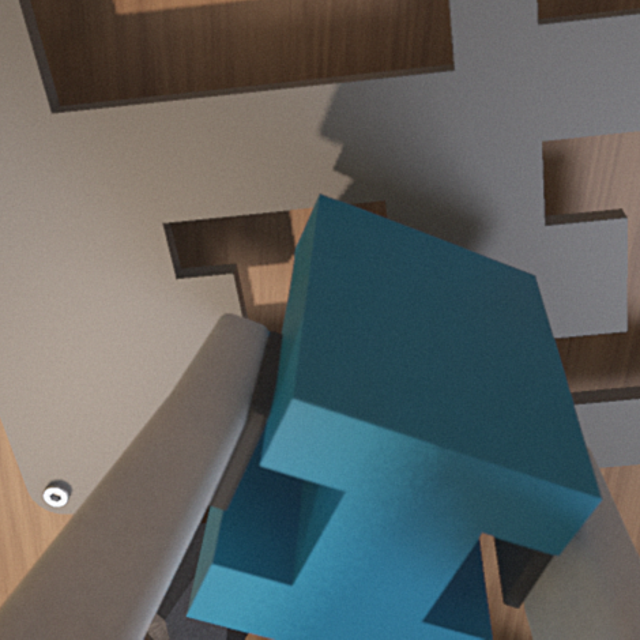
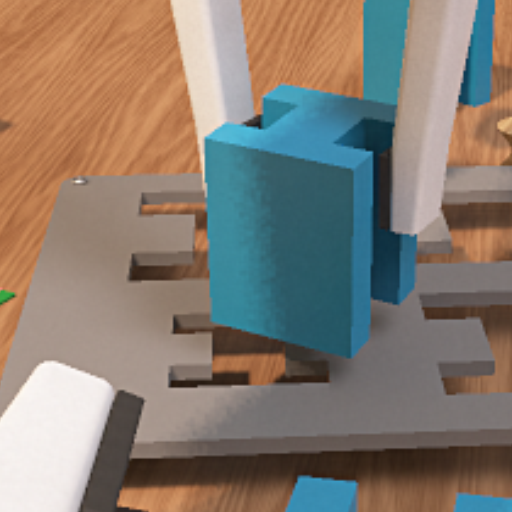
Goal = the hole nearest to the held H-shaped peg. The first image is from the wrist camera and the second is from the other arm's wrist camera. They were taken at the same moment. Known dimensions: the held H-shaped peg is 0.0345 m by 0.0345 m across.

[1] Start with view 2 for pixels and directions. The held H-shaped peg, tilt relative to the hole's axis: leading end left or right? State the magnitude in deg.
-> 0°

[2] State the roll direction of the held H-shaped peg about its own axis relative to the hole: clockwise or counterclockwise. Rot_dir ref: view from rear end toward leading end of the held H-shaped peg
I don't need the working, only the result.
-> Clockwise

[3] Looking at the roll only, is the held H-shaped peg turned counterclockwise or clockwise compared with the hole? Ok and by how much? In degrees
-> 30° clockwise

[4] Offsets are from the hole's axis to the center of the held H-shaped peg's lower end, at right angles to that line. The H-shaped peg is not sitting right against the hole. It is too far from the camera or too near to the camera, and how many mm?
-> Too far from the camera, by 1.5 mm.

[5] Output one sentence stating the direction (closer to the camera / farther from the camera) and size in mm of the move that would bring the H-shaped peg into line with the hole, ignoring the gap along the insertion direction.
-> Move it 1.5 mm closer to the camera.

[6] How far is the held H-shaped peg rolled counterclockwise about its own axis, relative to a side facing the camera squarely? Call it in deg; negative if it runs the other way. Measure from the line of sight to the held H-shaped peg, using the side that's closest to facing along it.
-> -27

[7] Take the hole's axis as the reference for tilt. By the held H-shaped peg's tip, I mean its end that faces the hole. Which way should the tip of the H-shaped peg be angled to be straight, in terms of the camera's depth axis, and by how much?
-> Toward the camera, 4°

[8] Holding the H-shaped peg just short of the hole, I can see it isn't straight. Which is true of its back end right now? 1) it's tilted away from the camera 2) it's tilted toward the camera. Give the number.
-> 2
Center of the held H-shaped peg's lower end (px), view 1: (383, 325)
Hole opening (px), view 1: (290, 308)
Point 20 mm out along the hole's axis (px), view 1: (277, 378)
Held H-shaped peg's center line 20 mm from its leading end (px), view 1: (384, 411)
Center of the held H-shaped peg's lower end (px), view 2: (315, 304)
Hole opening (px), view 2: (248, 346)
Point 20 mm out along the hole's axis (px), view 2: (245, 267)
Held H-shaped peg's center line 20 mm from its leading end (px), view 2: (315, 226)
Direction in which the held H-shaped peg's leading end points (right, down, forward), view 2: [-0.01, 0.88, 0.47]
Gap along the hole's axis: 9.8 mm
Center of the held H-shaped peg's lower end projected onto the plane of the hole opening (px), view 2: (315, 342)
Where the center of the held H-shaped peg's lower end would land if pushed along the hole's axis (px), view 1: (383, 294)
